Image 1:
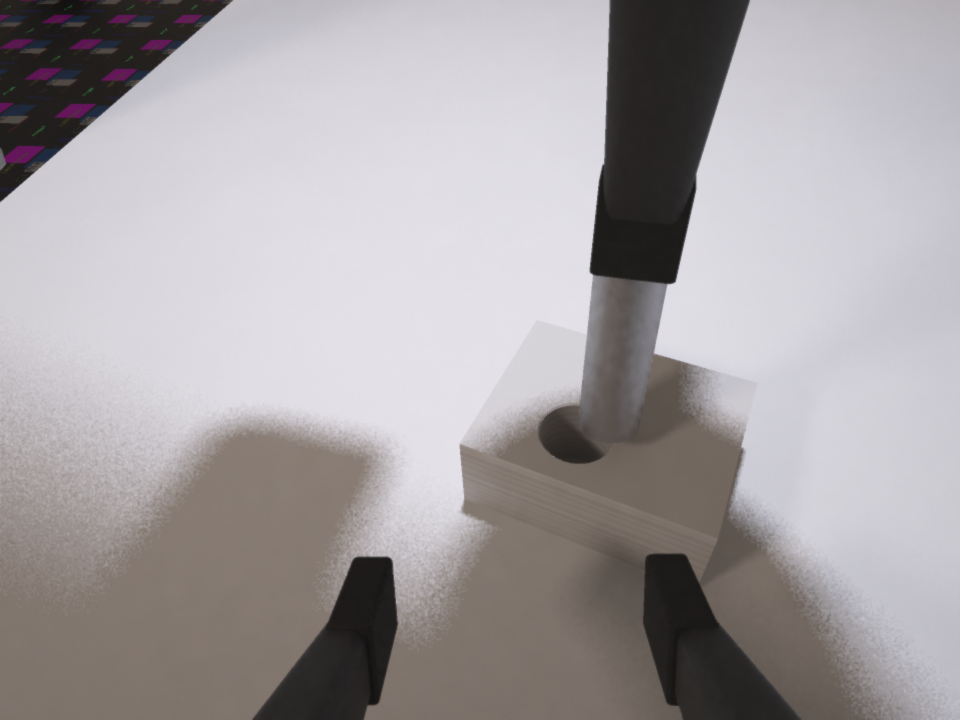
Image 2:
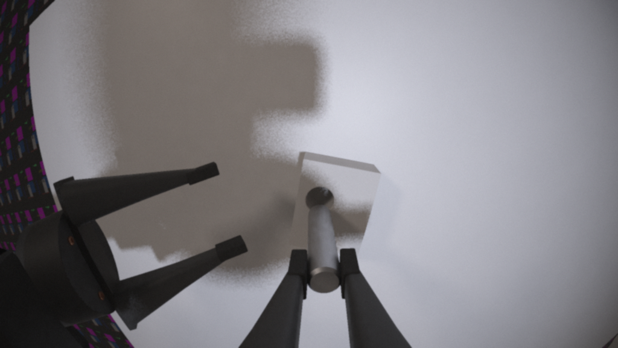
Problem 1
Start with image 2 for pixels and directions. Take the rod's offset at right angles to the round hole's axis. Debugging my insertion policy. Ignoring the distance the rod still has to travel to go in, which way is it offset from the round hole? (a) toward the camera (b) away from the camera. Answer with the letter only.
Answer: b

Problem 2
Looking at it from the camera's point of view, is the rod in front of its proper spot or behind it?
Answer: behind

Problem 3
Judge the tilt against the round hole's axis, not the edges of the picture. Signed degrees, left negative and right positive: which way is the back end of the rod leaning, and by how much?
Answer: +2.0°
